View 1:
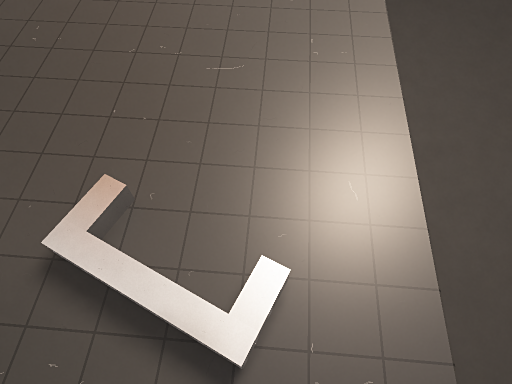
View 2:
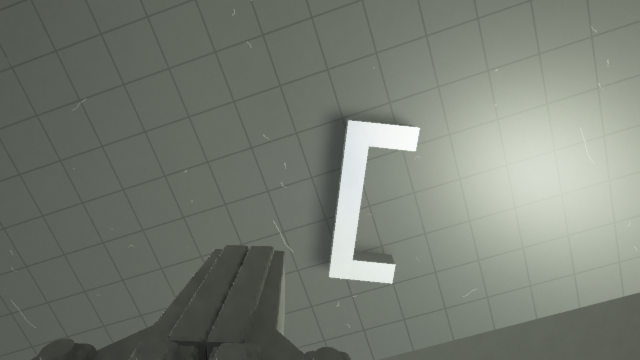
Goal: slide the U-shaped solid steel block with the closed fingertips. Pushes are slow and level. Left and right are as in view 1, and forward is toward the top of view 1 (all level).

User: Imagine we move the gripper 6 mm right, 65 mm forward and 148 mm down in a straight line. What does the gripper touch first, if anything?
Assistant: Nothing
